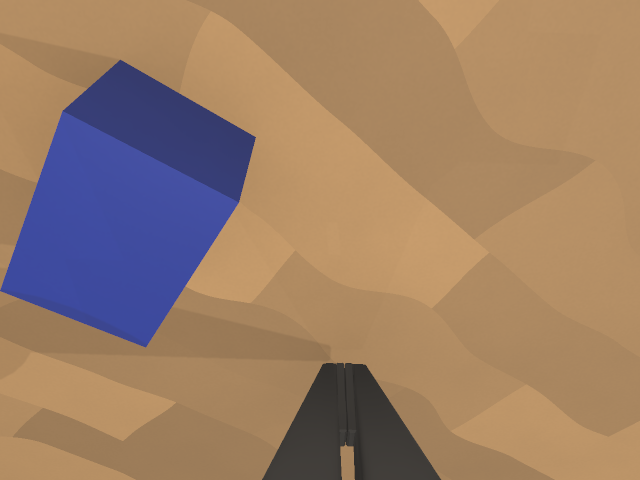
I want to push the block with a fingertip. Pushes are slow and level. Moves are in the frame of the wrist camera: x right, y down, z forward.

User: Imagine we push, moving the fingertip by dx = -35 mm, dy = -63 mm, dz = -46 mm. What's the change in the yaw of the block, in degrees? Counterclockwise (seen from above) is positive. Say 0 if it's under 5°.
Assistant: 43
